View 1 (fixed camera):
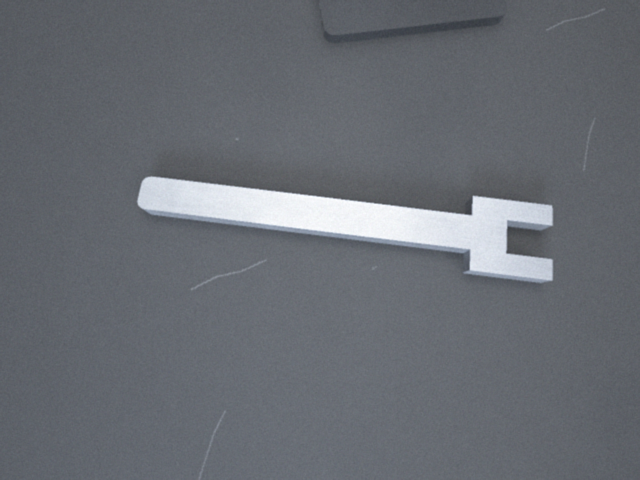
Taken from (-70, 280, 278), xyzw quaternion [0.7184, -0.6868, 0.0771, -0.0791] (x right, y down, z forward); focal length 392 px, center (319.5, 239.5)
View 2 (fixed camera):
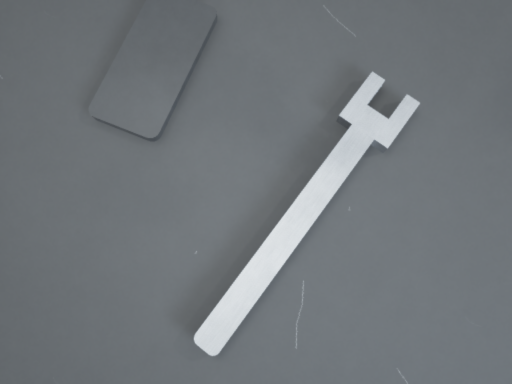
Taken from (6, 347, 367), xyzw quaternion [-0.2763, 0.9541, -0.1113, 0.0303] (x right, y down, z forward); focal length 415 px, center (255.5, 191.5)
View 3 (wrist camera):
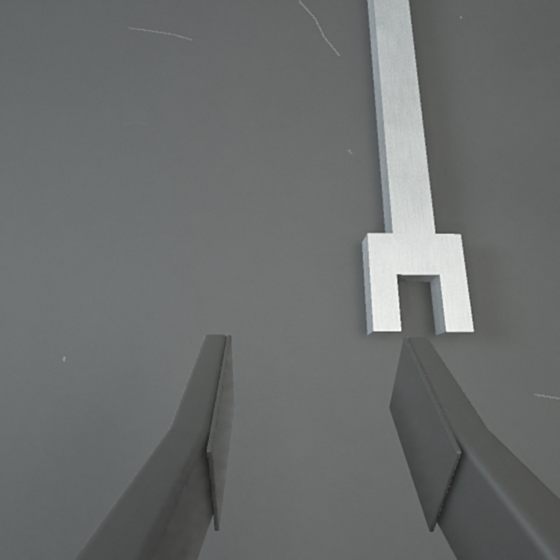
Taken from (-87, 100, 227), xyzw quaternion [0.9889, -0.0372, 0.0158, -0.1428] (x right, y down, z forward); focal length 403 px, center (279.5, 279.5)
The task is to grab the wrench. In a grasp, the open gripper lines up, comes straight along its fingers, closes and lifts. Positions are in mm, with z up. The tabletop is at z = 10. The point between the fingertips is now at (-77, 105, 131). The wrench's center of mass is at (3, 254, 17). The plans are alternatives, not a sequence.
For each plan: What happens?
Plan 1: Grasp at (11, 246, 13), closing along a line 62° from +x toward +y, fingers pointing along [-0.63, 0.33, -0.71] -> A finger hits the wrench on the way in.
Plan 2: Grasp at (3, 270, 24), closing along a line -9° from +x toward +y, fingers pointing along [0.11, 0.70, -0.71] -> It's held firmly, and lifts cleanly.
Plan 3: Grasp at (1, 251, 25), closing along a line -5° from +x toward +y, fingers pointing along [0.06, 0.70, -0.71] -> It's held firmly, and lifts cleanly.
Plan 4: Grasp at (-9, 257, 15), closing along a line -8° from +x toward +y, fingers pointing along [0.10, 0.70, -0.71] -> A finger hits the wrench on the way in.
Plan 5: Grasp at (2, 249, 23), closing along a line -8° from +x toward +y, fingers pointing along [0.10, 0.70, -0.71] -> It's held firmly, and lifts cleanly.
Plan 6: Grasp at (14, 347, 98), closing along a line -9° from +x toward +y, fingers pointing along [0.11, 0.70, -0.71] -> The fingers miss it, and close on air.
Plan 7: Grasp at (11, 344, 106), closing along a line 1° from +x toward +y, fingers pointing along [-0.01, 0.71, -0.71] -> The fingers miss it, and close on air.
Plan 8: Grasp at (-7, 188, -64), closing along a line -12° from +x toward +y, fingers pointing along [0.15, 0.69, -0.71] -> A finger hits the table on the way in.
